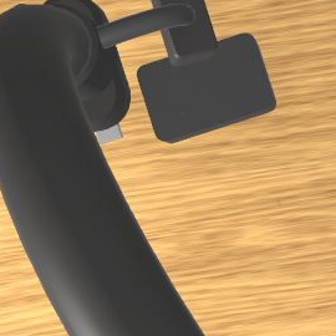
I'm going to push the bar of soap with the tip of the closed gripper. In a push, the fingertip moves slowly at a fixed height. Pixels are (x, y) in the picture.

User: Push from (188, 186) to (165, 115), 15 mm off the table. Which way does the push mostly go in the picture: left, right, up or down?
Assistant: up

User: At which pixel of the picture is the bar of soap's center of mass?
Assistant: (207, 88)

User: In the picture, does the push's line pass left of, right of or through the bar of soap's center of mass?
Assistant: Left of it

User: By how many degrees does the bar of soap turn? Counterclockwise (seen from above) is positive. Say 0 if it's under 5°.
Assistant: -25
